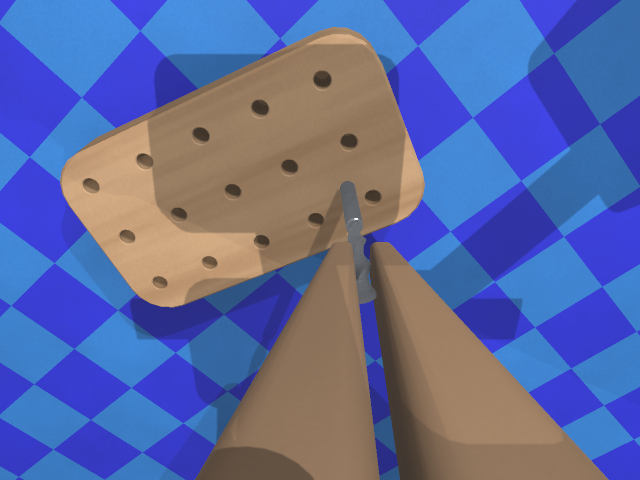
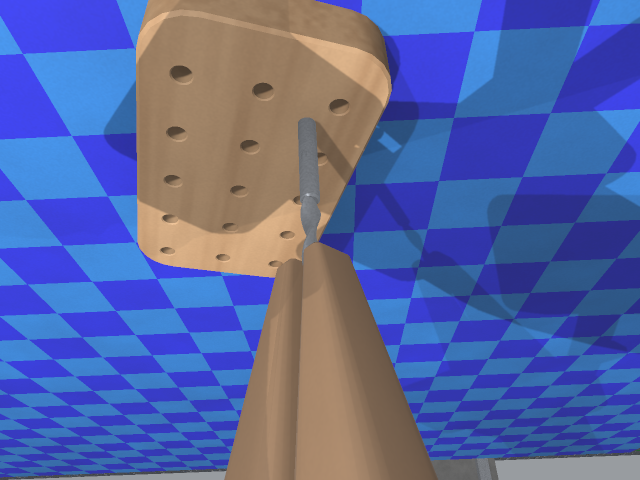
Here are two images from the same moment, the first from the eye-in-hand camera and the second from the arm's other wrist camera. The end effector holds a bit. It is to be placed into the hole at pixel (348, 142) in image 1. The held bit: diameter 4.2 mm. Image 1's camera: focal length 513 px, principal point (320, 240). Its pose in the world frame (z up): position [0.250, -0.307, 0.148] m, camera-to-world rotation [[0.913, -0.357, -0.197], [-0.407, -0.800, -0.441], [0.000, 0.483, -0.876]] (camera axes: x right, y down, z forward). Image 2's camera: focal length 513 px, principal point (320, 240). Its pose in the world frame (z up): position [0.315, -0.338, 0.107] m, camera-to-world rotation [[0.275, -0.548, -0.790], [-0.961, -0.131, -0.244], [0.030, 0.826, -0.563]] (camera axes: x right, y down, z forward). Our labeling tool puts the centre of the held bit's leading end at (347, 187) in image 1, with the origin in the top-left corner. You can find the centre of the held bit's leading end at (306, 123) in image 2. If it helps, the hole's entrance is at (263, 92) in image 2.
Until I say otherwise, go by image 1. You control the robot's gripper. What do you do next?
Move the bit 2.0 mm right and 12.2 mm towards the camera. Then slide it straight in.

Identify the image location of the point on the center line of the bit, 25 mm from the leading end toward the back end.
(355, 229)

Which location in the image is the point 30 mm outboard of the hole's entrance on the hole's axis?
(355, 186)

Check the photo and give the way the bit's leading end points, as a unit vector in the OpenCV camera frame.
[-0.02, -0.48, 0.88]

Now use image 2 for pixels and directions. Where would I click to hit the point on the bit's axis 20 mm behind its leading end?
(309, 187)

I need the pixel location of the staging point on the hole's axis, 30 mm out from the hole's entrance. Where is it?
(258, 196)

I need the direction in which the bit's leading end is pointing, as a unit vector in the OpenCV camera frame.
[-0.05, -0.81, 0.58]

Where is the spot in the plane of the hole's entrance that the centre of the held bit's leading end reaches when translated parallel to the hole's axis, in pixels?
(306, 118)

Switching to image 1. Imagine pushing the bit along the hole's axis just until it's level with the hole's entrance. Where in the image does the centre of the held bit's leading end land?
(347, 185)
